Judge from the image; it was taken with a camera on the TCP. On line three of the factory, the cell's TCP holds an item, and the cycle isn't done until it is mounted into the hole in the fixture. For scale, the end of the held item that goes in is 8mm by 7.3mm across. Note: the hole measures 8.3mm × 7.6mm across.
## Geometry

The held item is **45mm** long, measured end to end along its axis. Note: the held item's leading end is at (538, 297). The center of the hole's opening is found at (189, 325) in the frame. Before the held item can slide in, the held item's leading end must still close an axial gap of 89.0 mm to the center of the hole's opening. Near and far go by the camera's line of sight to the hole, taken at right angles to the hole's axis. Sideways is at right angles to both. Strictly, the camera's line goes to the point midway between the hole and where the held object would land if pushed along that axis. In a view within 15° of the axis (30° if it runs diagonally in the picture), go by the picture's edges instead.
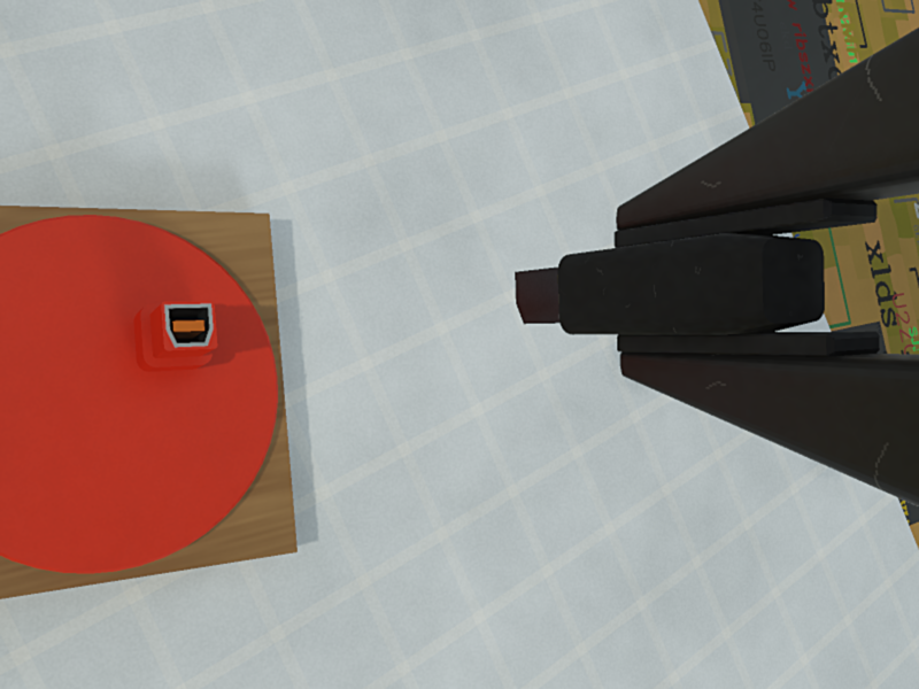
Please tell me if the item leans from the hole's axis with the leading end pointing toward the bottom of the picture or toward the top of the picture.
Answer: up
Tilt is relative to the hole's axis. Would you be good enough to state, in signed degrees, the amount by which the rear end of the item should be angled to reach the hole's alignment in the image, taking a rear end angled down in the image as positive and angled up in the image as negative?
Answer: -7.7°
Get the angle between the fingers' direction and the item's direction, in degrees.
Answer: 0.0
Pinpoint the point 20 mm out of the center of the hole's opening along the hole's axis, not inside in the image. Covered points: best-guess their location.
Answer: (212, 309)
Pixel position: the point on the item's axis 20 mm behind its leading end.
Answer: (631, 291)
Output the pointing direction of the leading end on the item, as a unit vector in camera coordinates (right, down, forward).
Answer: [-0.49, -0.01, 0.87]
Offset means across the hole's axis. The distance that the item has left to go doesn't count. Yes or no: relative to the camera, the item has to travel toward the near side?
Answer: Yes
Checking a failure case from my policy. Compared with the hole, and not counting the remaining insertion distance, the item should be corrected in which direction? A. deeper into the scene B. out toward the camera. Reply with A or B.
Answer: B
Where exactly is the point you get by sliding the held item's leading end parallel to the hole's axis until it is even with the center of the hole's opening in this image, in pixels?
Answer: (321, 368)
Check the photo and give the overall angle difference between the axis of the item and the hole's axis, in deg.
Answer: 8.3
